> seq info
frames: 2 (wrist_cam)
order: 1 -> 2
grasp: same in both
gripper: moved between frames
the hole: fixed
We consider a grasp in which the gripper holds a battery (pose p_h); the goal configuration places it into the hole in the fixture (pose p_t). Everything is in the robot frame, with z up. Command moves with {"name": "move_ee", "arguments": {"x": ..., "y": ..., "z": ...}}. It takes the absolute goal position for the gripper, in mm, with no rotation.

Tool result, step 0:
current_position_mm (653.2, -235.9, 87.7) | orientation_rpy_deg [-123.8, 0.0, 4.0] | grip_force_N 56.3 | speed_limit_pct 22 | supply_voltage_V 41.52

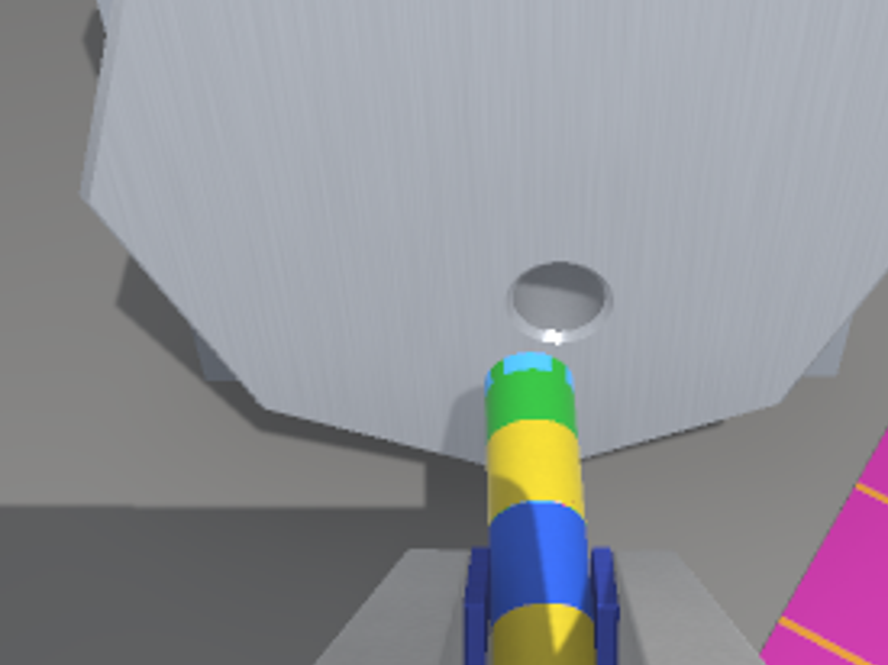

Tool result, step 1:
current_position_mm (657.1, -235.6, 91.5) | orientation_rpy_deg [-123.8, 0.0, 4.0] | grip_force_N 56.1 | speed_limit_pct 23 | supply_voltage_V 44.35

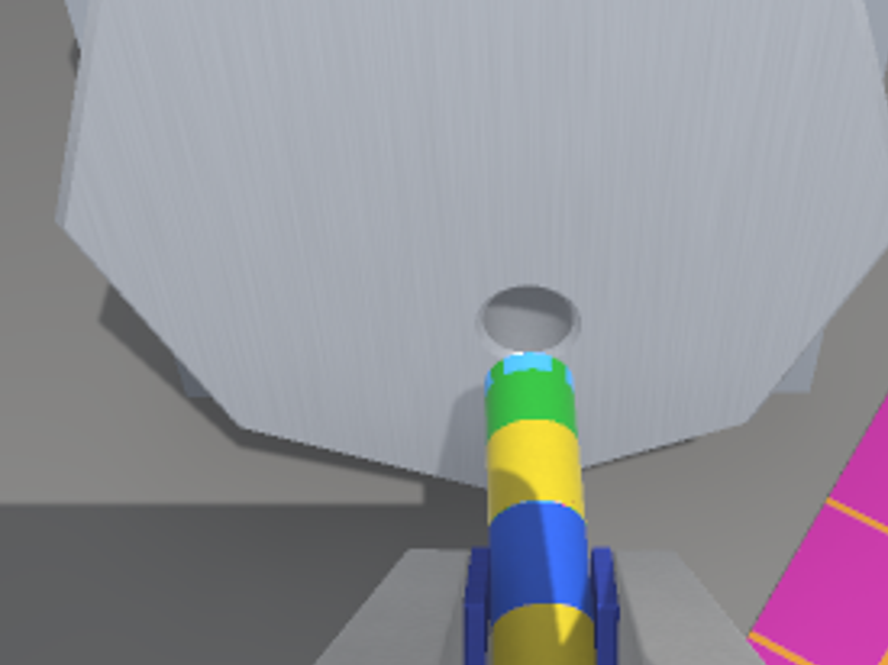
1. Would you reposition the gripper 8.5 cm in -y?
{"name": "move_ee", "arguments": {"x": 657.1, "y": -320.6, "z": 91.5}}
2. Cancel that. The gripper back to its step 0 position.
{"name": "move_ee", "arguments": {"x": 653.2, "y": -235.9, "z": 87.7}}
